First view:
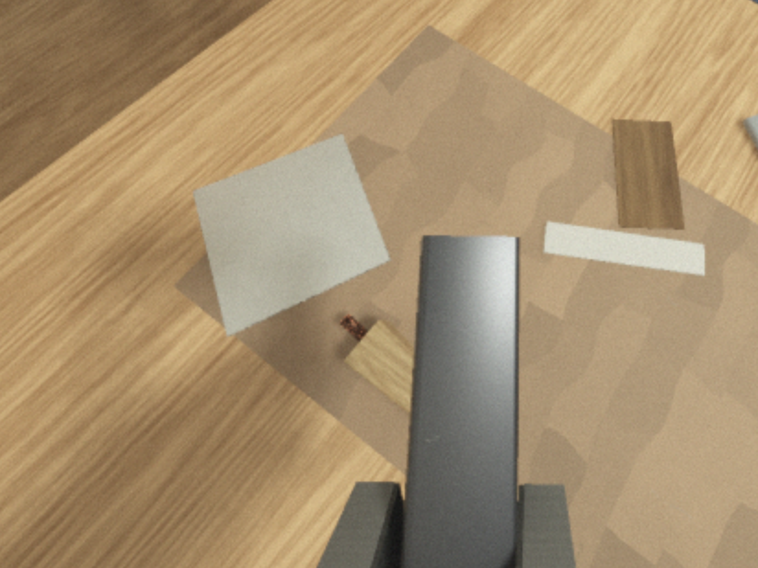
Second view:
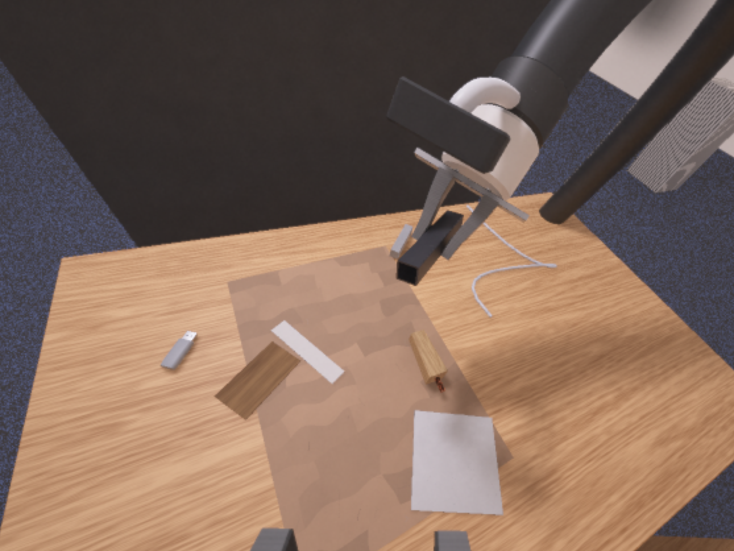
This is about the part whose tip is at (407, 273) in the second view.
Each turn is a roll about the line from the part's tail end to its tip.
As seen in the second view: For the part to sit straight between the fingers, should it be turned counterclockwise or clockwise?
Clockwise
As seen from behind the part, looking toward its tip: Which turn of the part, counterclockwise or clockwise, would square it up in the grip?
Counterclockwise
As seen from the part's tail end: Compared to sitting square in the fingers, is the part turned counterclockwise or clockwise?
Clockwise
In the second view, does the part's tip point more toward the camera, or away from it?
Toward
